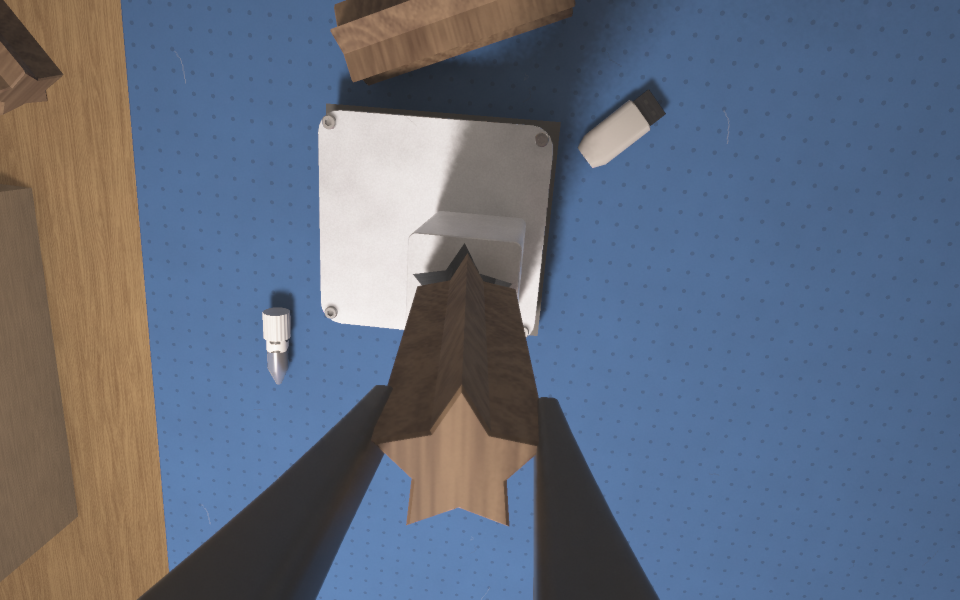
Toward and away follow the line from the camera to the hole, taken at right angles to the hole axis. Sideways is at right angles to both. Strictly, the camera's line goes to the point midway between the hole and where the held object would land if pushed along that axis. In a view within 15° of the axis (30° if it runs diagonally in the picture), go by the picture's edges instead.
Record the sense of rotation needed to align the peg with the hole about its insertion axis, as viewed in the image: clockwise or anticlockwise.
clockwise

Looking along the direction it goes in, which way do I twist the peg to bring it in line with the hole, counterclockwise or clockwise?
Twist it 2° clockwise.

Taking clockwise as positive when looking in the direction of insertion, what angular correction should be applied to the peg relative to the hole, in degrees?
2°

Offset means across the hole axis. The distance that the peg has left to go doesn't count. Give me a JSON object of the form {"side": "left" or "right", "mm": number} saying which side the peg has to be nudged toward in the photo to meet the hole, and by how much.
{"side": "left", "mm": 2.8}

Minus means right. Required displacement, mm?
2.8 mm

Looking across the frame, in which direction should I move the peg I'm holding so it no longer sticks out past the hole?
To the left.

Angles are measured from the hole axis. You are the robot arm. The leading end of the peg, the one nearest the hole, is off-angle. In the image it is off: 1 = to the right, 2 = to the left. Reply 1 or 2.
2

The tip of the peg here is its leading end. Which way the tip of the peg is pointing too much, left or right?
It points too much to the left.

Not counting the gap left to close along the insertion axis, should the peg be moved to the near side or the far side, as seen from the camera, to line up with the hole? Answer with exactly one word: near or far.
near

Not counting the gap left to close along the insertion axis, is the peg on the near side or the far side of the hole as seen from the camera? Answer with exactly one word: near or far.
far

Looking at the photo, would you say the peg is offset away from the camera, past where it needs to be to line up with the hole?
Yes
